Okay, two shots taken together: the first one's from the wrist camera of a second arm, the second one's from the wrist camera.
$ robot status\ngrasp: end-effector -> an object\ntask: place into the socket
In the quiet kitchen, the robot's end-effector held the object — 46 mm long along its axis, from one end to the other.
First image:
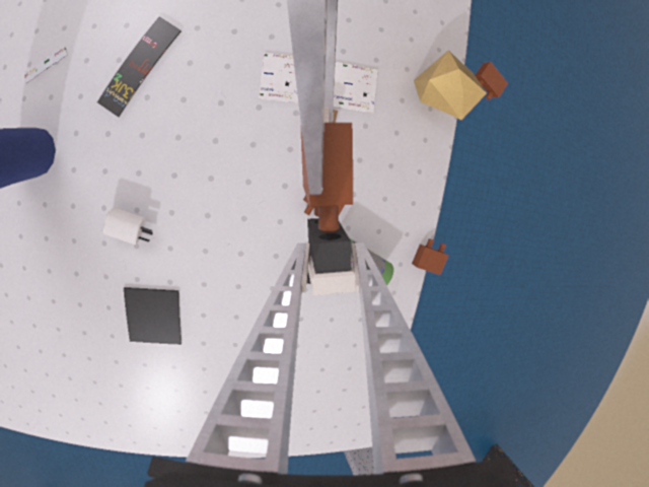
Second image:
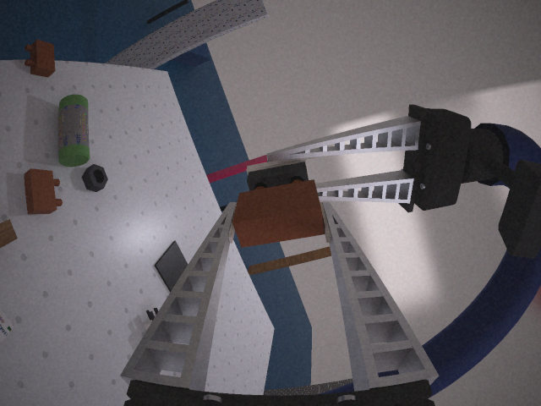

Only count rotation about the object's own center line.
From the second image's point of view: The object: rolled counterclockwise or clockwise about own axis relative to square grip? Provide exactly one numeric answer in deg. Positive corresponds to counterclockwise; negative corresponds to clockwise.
11
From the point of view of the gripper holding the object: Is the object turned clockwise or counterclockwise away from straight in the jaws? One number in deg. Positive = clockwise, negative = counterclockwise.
-11
